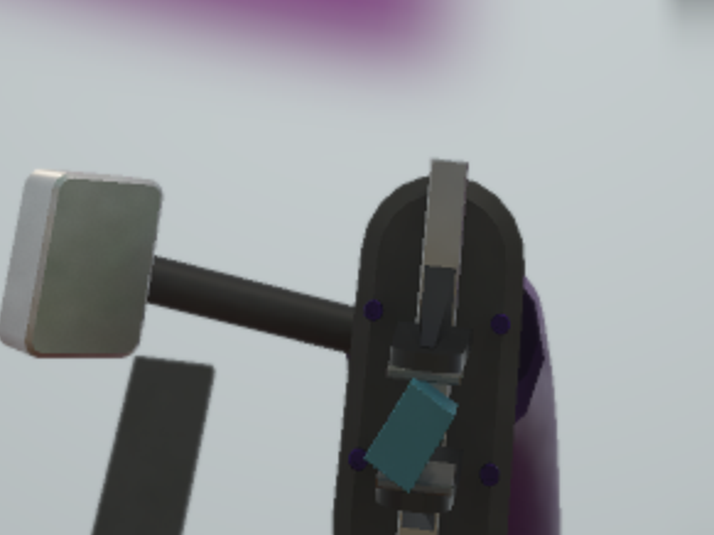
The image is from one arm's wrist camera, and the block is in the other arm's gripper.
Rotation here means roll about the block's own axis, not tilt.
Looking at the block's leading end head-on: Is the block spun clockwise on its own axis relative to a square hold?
Yes

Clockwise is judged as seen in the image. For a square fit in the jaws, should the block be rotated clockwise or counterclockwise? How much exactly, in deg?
Counterclockwise, 28°

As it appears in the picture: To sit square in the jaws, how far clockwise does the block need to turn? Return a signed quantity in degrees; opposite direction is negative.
-28

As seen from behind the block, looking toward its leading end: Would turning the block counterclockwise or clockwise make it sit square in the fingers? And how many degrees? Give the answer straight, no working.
Clockwise, 28°
